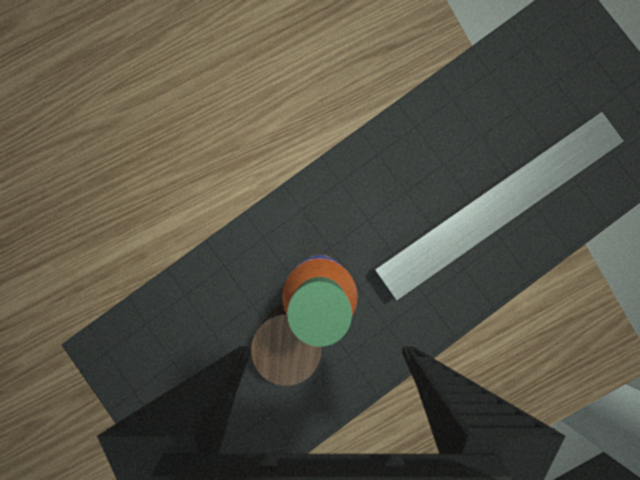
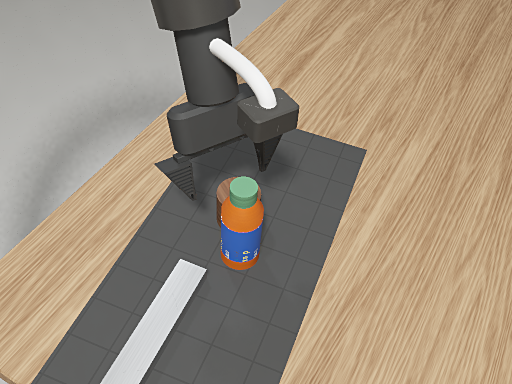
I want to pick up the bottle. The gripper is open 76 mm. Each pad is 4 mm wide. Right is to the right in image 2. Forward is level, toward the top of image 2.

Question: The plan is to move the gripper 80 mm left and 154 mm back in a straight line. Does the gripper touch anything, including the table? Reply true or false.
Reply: true
